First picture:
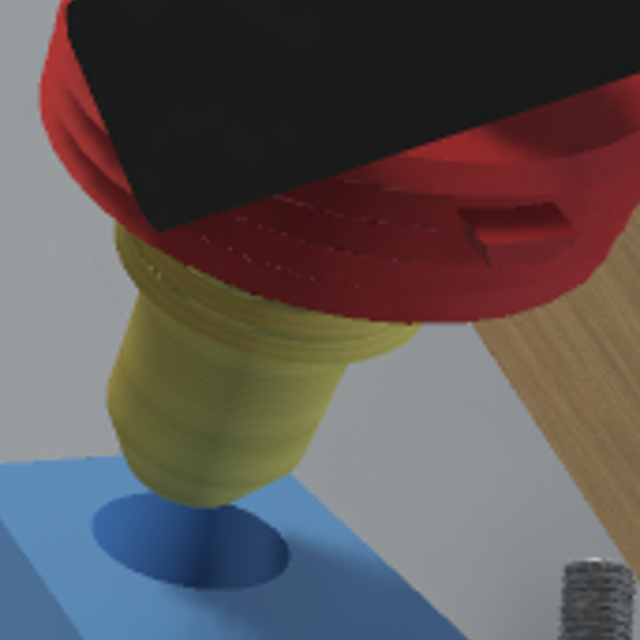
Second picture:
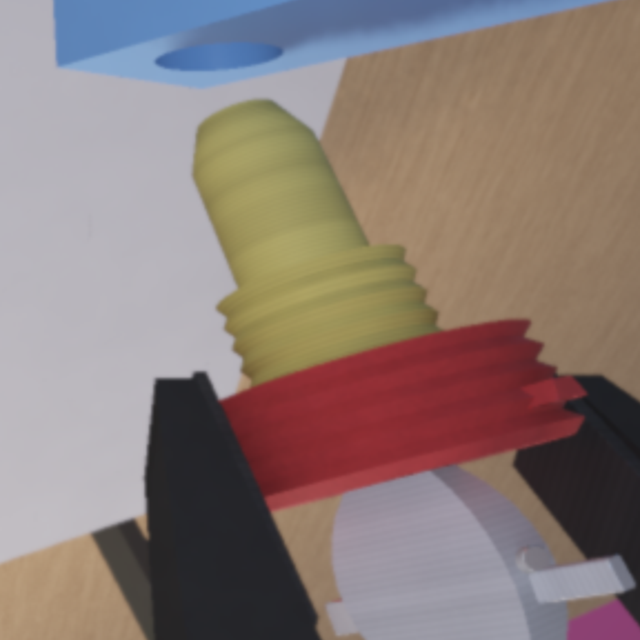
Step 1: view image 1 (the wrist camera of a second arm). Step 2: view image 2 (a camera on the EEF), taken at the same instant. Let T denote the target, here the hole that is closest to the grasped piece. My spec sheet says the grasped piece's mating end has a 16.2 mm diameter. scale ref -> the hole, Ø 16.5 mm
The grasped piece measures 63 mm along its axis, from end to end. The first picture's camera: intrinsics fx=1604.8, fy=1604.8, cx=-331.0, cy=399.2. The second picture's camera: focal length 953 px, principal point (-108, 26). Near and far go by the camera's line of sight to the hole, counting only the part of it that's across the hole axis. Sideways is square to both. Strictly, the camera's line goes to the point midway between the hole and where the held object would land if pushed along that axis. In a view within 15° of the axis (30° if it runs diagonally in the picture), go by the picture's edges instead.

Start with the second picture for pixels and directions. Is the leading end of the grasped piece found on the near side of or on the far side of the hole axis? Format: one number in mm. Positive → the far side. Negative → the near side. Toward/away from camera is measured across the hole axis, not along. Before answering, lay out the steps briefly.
The second picture: leading end at (235, 118), hole at (217, 57)
The first picture: leading end at (187, 458), hole at (189, 538)
Let g be the gap along the axis, d the offset away from the second picture's camera, and s the offset to the right in the second picture
s ≈ 1.5 mm
In the second picture it looks 8.2 mm out along the axis: 0.98 g + 0.22 d = 8.2
In the first picture it looks -1.2 mm across the axis (right is positive): -0.99 d - 0.14 s = -1.2
Solving: g = 8.1 mm, d = 1.0 mm
Final answer: 1.0
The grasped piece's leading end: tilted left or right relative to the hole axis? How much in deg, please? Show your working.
Leading end at (235, 118)
50 mm back along its center line: (423, 536)
If it were straight, that would be at (279, 536)
The difference has a component of 140.0 px right
At about 9.82 px/mm, that's 140.0 / 9.82 = 14.3 mm
Its tail end leans asin(14.3 / 50) = 17° that way, so its leading end points left
Final answer: 17° left
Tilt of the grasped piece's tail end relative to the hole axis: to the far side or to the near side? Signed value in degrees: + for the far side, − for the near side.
-12
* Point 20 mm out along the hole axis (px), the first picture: (227, 324)
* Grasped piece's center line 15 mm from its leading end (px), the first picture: (241, 327)
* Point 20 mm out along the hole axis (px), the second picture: (232, 209)
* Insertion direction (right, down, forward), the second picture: [-0.01, -0.96, 0.26]
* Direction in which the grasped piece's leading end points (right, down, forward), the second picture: [-0.21, -0.83, 0.52]
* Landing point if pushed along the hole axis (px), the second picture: (229, 58)
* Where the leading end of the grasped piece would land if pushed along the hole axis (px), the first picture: (173, 543)
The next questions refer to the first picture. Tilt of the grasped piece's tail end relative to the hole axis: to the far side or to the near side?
Near side
